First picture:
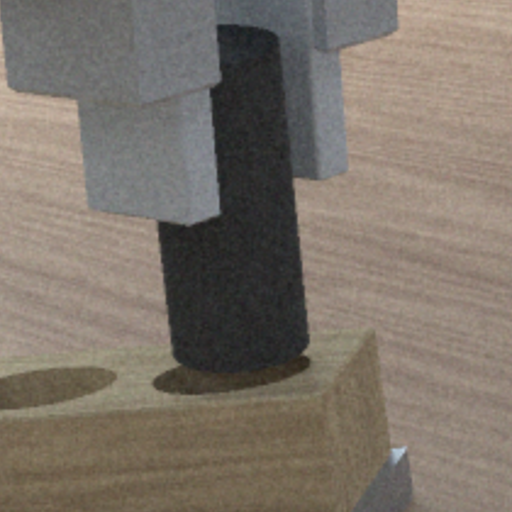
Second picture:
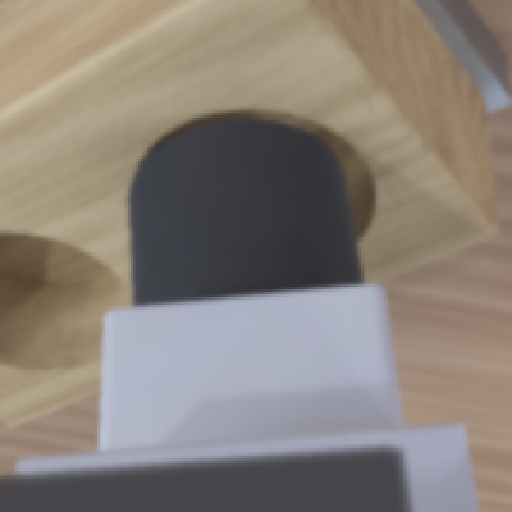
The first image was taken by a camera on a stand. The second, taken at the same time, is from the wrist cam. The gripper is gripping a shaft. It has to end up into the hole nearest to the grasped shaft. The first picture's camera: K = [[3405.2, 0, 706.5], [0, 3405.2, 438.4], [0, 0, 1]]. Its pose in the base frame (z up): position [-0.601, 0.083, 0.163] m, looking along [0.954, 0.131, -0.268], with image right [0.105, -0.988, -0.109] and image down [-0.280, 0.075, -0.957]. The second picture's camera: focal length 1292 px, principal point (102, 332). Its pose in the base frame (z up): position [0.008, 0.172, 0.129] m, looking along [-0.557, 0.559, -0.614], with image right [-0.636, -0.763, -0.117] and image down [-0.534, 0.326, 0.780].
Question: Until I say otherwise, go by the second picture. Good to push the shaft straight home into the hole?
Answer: Not yet. Tilt the shaft's rear end 8° to the left and 3° toward the viewer, pivoting on its tip. Shift the shaft 1.7 mm to the right and 3.9 mm away from the viewer. Then push it straight in.
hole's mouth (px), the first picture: (231, 372)
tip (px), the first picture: (241, 346)
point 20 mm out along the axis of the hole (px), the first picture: (213, 254)
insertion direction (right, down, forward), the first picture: [0.11, 0.96, 0.27]
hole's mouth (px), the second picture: (252, 201)
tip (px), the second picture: (236, 196)
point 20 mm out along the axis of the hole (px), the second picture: (242, 348)
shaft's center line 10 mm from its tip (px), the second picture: (245, 272)
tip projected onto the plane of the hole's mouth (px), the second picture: (238, 174)
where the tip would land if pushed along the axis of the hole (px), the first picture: (243, 365)

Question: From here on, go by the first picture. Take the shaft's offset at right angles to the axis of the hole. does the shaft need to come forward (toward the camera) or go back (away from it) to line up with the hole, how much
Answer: forward, 3.7 mm

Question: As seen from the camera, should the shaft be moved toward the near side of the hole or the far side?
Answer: near
